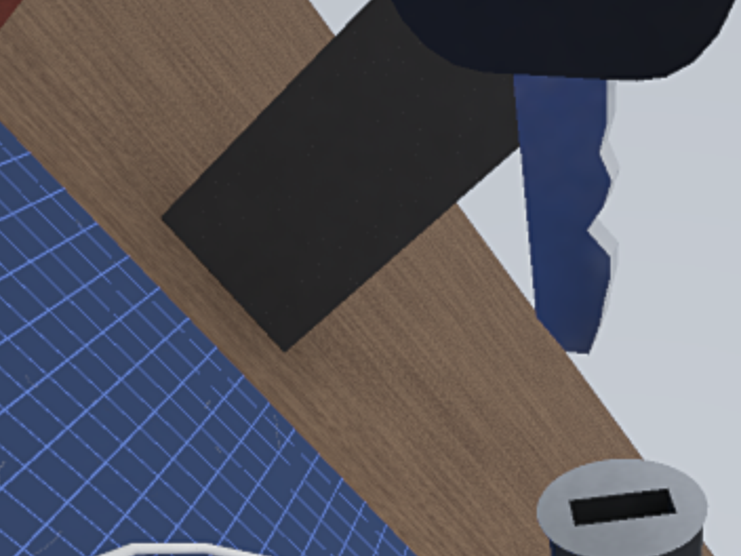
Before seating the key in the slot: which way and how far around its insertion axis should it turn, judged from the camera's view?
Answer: counterclockwise 23°

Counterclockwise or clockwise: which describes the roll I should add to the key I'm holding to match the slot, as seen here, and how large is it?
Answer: Counterclockwise, 23°.

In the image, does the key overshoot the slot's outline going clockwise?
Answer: Yes.

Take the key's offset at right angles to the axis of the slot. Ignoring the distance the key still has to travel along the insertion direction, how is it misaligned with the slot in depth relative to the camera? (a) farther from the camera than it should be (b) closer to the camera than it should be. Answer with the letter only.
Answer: a

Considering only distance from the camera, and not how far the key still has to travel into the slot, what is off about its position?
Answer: It is too far from the camera

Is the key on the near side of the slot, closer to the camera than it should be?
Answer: No

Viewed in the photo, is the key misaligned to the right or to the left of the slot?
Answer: Left

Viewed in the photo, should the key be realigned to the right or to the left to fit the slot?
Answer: Right

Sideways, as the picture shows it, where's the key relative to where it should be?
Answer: Too far left

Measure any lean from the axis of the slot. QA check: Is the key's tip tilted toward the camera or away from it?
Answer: The tip is tilted 2° away from the camera.
